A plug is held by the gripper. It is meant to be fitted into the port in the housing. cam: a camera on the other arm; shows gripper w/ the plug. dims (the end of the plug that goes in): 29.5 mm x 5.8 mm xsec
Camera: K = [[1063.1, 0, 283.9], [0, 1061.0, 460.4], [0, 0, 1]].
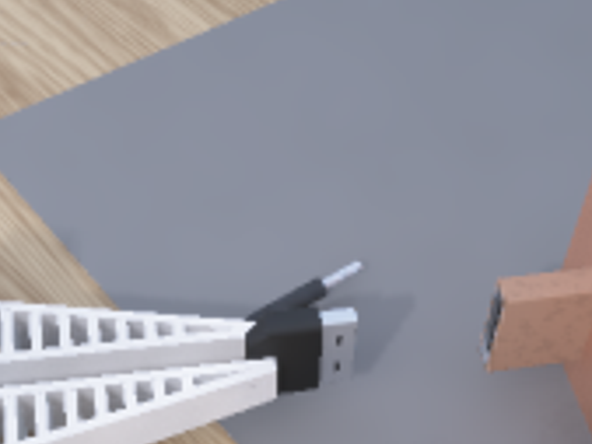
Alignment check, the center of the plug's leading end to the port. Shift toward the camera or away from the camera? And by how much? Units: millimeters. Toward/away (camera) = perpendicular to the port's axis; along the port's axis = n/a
Unclear from this view: probably between 13 mm toward and 2 mm away. A closer look or another angle would help.
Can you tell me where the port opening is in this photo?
[491, 327]
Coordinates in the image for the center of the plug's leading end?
[352, 344]
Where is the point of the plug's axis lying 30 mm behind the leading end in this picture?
[257, 356]
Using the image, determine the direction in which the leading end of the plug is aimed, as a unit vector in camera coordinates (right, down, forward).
[0.98, -0.14, 0.11]
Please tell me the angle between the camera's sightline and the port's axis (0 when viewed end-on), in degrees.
72 degrees
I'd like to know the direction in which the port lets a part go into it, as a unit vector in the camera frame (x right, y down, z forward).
[0.98, -0.14, 0.11]
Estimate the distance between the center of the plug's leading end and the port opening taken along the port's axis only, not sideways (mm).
44 mm
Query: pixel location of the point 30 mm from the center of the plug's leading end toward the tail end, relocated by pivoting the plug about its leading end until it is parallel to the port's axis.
[257, 356]
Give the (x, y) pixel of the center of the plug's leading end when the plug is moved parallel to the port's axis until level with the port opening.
[487, 327]
